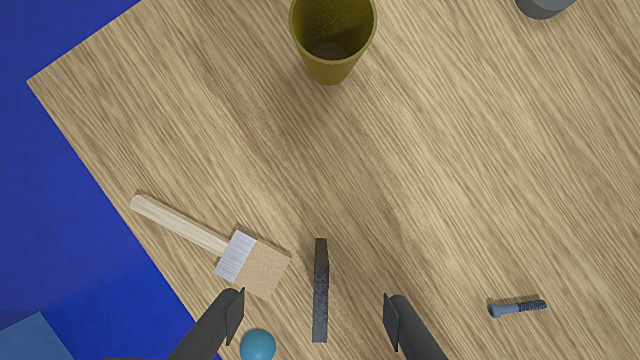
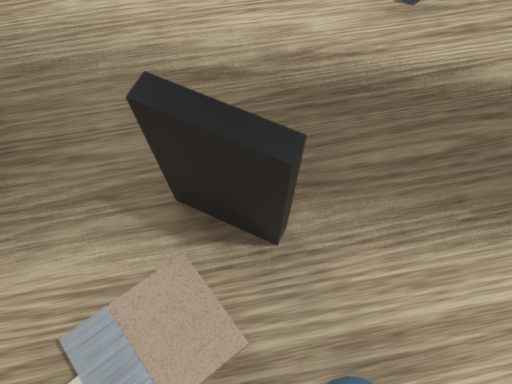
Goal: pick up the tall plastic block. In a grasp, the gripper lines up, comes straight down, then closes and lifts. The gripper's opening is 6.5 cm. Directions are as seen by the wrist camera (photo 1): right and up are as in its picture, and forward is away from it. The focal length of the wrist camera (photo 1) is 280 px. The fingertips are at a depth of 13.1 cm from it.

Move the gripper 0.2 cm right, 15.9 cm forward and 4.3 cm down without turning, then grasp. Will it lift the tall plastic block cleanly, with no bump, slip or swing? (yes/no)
yes
